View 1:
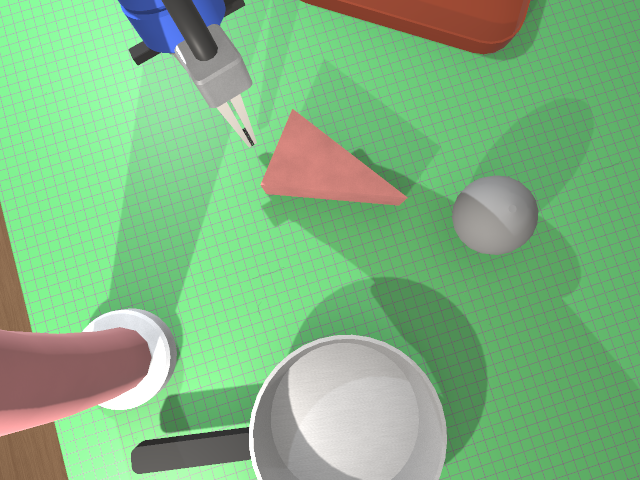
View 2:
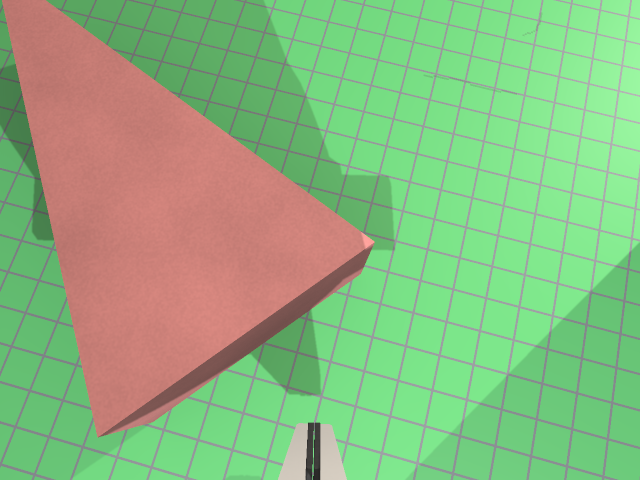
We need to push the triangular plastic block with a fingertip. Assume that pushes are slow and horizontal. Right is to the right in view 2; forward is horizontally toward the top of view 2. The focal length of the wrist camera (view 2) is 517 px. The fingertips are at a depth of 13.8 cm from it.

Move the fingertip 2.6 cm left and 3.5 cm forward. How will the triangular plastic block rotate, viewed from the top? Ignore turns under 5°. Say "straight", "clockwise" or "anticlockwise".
straight

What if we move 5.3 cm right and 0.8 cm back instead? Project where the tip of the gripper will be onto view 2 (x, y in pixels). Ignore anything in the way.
[514, 461]

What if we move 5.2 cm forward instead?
[314, 243]
